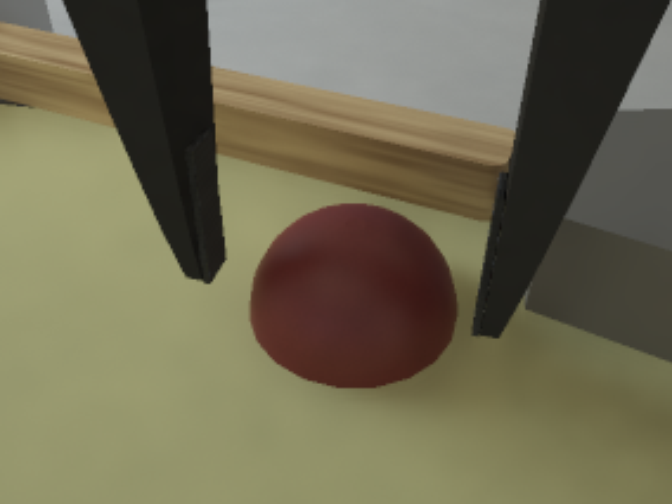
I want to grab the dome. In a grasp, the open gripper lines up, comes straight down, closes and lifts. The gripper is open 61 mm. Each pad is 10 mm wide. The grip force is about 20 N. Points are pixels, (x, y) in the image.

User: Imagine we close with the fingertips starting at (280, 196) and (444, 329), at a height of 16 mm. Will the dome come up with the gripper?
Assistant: No
